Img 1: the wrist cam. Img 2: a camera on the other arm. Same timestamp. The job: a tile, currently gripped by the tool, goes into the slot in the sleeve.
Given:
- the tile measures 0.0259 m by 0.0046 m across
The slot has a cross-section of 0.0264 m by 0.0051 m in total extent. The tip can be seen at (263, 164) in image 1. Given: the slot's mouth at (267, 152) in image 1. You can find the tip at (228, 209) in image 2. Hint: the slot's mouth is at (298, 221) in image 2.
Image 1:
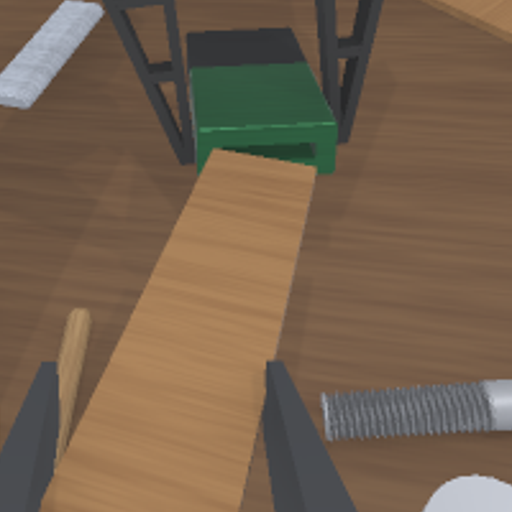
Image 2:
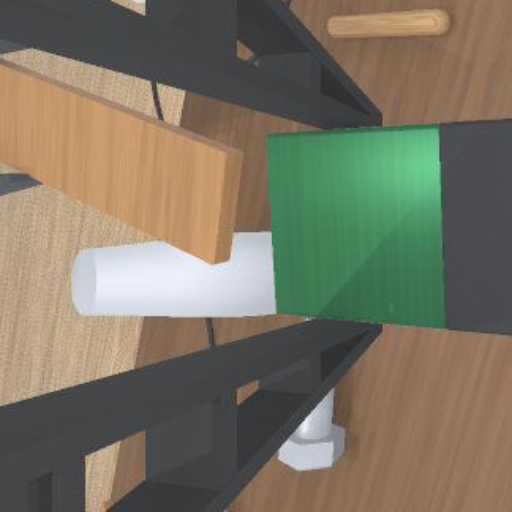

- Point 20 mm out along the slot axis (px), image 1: (278, 195)
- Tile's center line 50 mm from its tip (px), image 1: (214, 304)
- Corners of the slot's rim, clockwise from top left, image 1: (218, 147), (316, 142), (315, 158), (218, 163)
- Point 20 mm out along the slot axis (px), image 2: (229, 220)
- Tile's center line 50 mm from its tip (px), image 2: (81, 145)
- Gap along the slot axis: 14.2 mm
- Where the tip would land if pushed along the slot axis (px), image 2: (279, 209)
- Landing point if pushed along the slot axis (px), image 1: (256, 136)
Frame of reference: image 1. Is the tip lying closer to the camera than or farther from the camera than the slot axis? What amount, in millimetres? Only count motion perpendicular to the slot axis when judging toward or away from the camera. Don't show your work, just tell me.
Closer, 5.9 mm
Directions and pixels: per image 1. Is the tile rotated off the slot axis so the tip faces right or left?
Right
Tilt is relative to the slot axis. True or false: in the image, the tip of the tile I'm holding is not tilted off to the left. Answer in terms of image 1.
True
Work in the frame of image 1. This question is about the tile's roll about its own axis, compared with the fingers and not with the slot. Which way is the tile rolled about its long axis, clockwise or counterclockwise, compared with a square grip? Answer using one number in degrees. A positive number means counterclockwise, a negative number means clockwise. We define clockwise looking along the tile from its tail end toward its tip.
0
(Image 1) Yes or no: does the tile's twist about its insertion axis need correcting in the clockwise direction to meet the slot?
No
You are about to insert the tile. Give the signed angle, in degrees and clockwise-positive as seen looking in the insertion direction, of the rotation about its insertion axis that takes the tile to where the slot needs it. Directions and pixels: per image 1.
-4°
